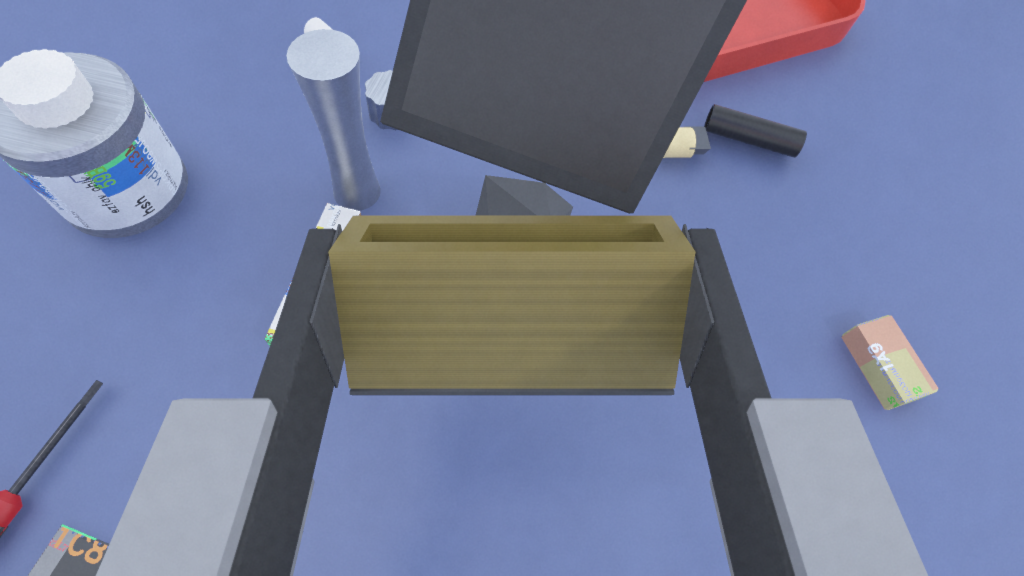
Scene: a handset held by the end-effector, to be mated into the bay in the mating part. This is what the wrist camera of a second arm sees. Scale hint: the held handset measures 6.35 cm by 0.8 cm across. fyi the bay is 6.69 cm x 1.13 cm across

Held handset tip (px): [510, 165]
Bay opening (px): [512, 232]
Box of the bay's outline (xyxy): [359, 223, 664, 241]
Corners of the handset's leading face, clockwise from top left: [389, 115], [626, 202], [629, 213], [382, 124]
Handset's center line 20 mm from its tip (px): [541, 86]
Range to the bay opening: 13.9 cm
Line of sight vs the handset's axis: 68 degrees
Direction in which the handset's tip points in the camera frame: [-0.34, 0.77, 0.53]
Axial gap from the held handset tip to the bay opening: 11.3 mm
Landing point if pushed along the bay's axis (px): [510, 209]

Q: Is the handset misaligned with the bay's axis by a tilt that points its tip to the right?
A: No

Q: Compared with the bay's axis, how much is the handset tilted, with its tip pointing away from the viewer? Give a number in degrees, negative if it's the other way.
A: 8

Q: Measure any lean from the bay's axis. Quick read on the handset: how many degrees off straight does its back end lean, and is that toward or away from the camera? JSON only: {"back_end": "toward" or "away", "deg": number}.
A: {"back_end": "toward", "deg": 8}

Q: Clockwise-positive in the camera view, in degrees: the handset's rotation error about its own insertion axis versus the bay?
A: 2°

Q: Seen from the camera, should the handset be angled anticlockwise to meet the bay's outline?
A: Yes

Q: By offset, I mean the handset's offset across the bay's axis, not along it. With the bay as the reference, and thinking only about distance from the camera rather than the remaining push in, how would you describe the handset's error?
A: Further from the camera than the target

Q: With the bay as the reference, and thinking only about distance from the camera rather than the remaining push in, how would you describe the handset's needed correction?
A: Closer to the camera
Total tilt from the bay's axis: 21 degrees
